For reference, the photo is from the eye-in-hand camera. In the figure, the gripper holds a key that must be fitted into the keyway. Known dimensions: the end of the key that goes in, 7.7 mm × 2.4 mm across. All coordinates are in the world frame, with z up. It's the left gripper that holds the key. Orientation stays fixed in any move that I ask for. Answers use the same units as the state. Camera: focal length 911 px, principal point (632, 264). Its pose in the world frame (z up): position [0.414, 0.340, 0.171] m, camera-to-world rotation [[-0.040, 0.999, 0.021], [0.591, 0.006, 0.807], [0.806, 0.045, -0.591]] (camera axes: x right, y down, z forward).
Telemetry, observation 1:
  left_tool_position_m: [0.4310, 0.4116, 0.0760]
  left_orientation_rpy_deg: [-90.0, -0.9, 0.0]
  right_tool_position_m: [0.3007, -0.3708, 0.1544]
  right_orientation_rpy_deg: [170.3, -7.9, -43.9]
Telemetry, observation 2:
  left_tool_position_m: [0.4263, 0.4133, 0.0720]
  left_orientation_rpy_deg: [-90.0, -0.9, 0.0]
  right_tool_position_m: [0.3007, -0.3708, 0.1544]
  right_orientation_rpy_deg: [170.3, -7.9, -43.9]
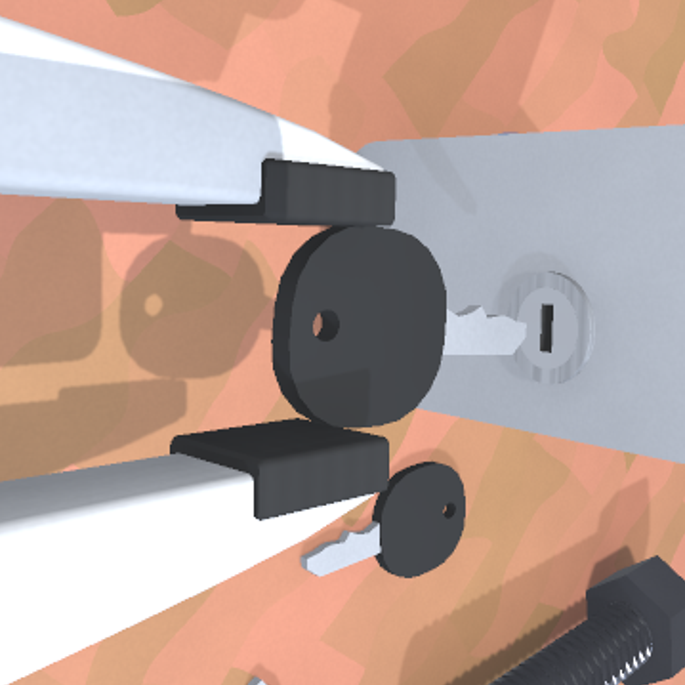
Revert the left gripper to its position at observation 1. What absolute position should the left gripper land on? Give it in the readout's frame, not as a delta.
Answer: [0.4310, 0.4116, 0.0760]
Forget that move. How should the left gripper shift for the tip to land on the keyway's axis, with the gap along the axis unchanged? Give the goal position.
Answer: [0.4263, 0.4133, 0.0720]
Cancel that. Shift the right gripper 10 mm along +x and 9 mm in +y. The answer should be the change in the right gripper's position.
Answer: [0.0100, 0.0090, 0.0000]
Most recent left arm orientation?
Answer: [-90.0, -0.9, 0.0]
